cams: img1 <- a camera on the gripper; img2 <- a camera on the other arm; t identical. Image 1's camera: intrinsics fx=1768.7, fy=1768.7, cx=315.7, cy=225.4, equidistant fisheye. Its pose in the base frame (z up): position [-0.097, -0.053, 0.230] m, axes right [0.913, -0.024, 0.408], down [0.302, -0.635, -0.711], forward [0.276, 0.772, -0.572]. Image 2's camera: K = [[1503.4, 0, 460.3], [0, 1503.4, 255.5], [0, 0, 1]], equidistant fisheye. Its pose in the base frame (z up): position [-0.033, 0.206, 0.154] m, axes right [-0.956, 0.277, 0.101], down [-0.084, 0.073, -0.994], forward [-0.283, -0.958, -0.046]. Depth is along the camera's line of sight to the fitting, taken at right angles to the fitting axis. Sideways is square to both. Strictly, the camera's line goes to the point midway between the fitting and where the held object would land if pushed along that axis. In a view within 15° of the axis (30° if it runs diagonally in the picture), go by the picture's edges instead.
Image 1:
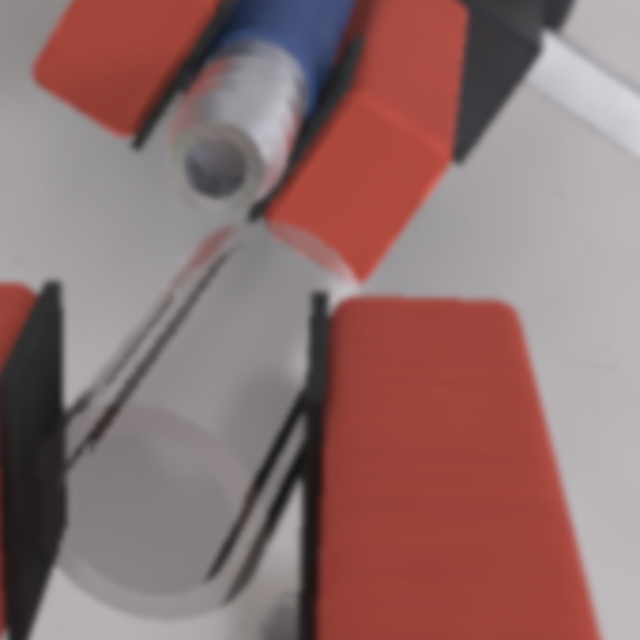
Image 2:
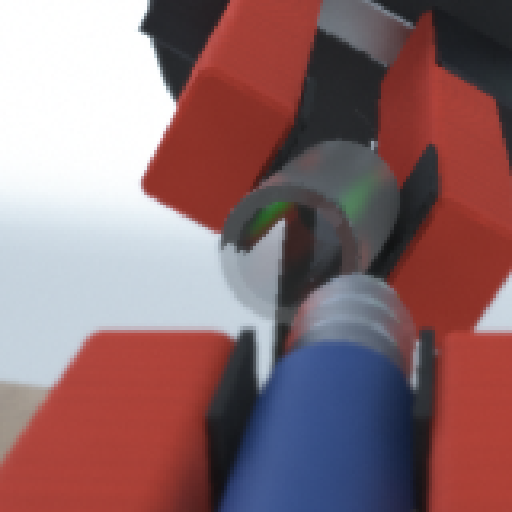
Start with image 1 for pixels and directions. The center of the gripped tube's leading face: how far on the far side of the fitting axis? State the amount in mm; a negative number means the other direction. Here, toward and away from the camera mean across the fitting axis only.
+1.5
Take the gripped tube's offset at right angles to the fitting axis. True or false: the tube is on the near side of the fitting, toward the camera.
False
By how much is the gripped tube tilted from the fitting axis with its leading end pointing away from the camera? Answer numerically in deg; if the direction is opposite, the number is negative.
-2.6
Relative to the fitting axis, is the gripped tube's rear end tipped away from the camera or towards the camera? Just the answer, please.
Away
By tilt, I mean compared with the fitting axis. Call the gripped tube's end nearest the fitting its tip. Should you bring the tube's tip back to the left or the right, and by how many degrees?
The left, 5.9°
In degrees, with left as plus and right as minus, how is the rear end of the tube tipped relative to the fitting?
+5.9°
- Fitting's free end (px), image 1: [215, 168]
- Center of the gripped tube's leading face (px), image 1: [269, 312]
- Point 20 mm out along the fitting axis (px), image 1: [174, 252]
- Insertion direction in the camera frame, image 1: [0.11, -0.35, 0.93]
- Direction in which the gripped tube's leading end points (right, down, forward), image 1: [0.22, -0.35, 0.91]
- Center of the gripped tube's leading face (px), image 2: [288, 255]
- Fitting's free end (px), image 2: [357, 319]
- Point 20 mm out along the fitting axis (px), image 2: [370, 258]
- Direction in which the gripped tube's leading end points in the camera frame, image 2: [-0.09, 0.22, -0.97]
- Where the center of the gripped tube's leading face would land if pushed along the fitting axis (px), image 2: [264, 316]
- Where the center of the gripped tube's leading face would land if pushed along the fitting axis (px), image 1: [299, 220]
